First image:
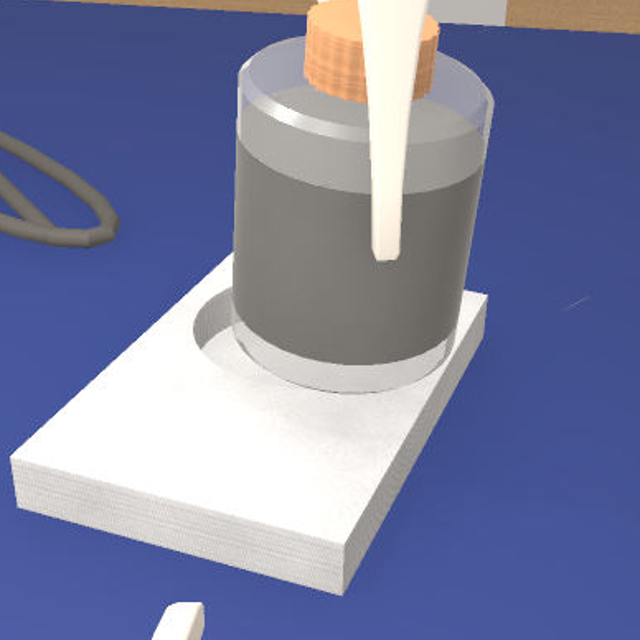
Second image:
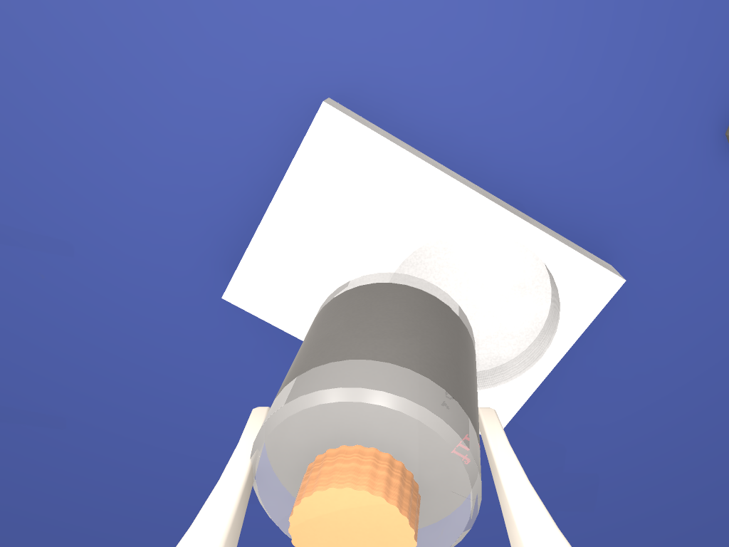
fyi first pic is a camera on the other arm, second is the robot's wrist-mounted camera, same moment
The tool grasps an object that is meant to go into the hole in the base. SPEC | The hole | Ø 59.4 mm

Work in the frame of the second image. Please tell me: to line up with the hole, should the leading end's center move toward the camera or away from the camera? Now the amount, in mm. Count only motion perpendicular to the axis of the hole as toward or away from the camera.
toward, 1.2 mm

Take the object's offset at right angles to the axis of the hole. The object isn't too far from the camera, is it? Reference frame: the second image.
Yes, it is.

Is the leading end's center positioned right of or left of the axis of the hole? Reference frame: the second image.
left

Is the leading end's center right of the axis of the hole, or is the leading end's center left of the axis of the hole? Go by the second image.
left

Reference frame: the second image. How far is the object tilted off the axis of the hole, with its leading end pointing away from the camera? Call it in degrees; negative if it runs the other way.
-1.5

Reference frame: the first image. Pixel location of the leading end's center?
(343, 330)

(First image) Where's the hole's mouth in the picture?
(310, 325)

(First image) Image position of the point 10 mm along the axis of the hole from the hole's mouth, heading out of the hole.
(310, 291)

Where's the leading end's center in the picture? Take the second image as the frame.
(392, 344)

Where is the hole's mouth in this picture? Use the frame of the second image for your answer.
(469, 315)

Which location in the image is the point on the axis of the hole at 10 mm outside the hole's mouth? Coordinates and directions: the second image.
(473, 329)

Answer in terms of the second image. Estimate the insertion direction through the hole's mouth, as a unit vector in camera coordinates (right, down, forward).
[0.07, -0.37, 0.93]

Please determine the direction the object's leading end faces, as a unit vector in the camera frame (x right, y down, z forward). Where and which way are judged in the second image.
[0.15, -0.40, 0.90]

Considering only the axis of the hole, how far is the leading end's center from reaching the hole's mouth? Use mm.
13.4 mm

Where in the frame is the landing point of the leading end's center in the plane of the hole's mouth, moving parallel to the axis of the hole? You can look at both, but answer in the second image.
(393, 325)

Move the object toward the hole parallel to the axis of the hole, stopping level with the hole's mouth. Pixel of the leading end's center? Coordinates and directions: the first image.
(342, 378)

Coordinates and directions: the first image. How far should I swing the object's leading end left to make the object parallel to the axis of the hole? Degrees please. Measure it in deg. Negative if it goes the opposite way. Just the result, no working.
-2.9

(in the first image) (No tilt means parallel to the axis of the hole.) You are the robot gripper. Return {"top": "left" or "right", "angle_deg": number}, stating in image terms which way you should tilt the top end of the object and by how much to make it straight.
{"top": "left", "angle_deg": 2.9}
